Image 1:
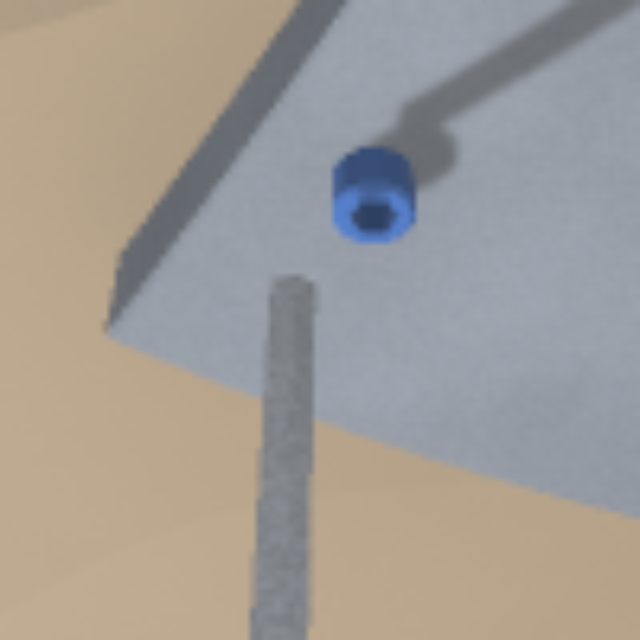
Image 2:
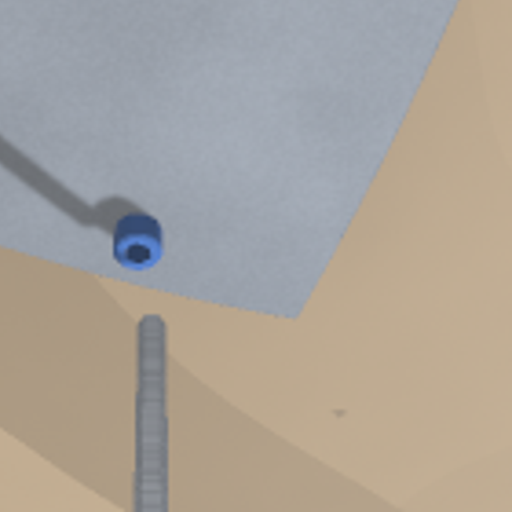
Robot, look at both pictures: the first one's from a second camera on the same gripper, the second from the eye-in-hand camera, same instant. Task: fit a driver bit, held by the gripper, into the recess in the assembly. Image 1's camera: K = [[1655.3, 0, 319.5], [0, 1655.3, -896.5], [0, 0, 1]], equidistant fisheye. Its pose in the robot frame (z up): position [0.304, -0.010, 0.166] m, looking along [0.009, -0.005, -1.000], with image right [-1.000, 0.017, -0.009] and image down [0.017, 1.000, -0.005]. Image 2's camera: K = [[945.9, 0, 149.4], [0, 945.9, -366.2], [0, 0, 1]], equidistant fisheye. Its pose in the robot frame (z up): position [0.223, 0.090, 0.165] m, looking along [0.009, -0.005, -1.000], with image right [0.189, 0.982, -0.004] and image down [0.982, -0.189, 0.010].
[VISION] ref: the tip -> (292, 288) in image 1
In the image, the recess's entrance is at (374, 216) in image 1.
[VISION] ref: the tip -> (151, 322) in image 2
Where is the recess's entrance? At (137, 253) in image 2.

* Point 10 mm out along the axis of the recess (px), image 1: (376, 297)
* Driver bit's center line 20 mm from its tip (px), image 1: (285, 479)
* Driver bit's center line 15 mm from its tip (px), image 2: (151, 403)
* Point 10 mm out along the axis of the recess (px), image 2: (136, 300)
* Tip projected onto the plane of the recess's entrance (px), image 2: (151, 285)
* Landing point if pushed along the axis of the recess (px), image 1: (295, 224)
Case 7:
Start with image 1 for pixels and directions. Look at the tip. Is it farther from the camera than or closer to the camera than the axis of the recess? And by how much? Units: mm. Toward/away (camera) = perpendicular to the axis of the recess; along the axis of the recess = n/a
0.8 mm farther
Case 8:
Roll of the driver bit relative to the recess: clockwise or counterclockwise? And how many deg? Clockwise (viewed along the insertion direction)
Can't tell exactly from this view: somewhere between 7 degrees counterclockwise and 39 degrees counterclockwise. A closer look or another angle would help.
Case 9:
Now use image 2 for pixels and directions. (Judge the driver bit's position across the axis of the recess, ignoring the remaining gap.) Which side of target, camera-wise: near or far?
Far.
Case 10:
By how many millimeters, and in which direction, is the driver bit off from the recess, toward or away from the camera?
5.7 mm away from the camera
